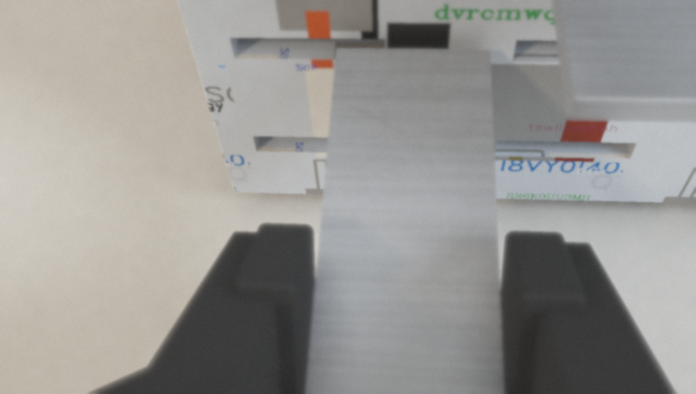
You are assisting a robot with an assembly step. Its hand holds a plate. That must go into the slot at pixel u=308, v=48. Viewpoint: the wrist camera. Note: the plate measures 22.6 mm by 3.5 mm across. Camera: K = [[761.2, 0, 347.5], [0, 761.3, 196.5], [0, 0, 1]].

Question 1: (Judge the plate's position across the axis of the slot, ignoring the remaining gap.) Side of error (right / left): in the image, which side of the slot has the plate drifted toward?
Right
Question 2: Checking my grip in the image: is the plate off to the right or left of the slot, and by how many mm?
Right, 15.7 mm
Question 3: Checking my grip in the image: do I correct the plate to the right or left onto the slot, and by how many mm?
Left, 15.7 mm
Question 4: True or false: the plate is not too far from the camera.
True
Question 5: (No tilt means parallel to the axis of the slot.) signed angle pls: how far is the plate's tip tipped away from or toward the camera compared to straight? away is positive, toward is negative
-4.4°
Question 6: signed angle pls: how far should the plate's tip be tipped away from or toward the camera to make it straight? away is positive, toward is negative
+4.4°
